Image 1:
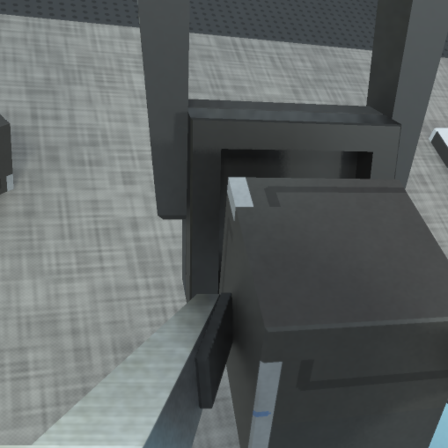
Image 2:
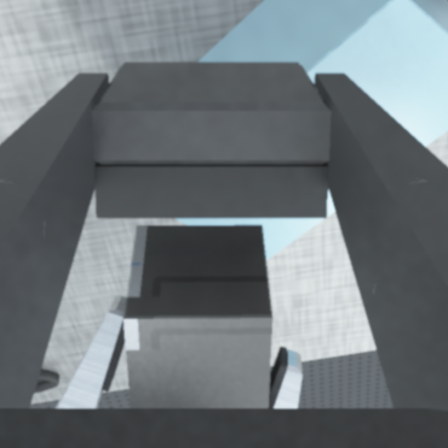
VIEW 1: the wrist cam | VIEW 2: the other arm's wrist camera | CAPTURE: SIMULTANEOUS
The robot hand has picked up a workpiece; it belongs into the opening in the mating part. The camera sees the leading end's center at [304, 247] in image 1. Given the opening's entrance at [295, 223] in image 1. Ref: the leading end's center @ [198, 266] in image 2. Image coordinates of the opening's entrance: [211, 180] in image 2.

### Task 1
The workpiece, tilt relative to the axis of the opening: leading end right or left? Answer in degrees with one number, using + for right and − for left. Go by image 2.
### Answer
0

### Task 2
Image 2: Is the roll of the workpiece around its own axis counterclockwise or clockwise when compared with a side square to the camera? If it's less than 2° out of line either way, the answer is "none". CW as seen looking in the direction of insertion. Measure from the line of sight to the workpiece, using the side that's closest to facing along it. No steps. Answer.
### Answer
none

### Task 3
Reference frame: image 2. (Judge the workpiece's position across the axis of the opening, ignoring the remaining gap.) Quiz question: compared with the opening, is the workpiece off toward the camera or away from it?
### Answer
Toward it

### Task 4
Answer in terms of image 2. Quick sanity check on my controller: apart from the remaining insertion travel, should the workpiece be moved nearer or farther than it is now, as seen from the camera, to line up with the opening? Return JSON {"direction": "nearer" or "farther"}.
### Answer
{"direction": "farther"}

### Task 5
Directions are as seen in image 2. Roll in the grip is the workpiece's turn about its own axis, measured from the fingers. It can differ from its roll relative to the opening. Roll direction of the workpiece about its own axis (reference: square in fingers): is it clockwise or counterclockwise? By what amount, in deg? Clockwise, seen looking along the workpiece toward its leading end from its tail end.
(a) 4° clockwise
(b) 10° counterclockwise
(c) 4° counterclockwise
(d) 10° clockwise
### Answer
d

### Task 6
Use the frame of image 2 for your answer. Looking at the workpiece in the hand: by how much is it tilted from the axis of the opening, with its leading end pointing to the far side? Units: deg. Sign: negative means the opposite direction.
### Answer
-15

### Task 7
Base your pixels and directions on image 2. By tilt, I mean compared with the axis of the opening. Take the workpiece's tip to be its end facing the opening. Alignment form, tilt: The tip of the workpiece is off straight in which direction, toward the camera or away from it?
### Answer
The tip is off straight by 15° toward the camera.
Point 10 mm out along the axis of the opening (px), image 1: [305, 239]
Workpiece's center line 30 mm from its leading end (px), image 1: [344, 358]
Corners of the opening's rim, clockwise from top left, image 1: [221, 148], [373, 151], [358, 288], [217, 294]
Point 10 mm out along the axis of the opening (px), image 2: [211, 221]
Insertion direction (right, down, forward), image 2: [0.00, -0.98, -0.22]
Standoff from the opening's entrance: 20.4 mm
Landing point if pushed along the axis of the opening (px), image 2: [198, 184]
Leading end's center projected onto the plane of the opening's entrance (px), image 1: [282, 213]
